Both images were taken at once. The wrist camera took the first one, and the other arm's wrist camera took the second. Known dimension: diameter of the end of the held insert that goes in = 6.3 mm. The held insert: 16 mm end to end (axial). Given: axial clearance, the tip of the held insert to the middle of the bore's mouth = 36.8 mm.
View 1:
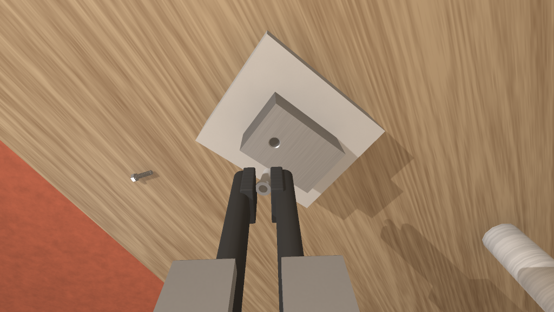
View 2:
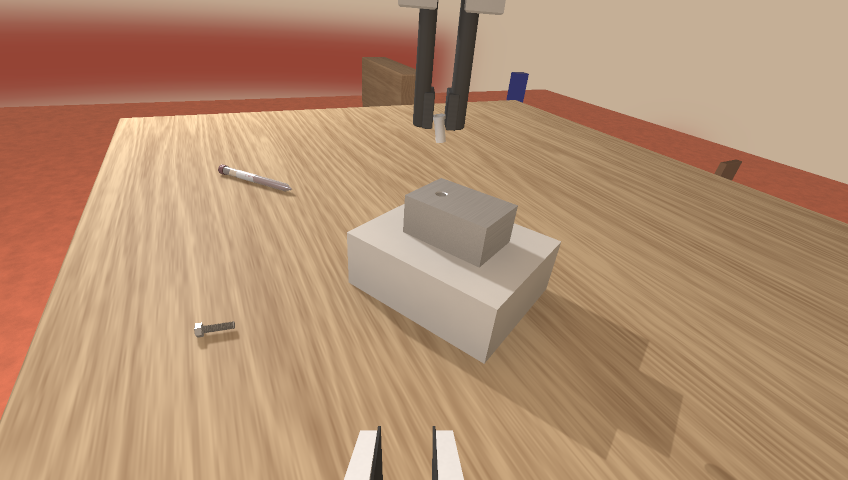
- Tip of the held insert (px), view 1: [268, 173]
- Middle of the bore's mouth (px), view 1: [274, 142]
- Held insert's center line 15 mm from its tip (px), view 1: [263, 187]
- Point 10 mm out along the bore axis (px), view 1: [274, 149]
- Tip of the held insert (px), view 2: [440, 141]
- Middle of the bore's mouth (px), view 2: [441, 193]
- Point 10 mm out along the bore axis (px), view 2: [442, 180]
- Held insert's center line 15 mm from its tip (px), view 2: [438, 117]
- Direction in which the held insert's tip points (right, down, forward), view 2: [0.11, 0.84, 0.54]
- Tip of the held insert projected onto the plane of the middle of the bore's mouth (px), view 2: [435, 194]
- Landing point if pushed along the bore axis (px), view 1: [268, 145]
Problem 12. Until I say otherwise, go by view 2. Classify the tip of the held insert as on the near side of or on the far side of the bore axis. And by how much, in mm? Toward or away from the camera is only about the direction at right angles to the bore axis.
Near side, 2 mm
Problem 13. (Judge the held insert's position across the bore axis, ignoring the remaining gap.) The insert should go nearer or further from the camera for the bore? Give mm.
Further, 2 mm.
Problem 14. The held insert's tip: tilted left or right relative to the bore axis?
Right
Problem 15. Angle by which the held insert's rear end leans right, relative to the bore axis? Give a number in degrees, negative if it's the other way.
-10
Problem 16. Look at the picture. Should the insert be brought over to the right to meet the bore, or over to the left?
right
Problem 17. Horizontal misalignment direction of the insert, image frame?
left
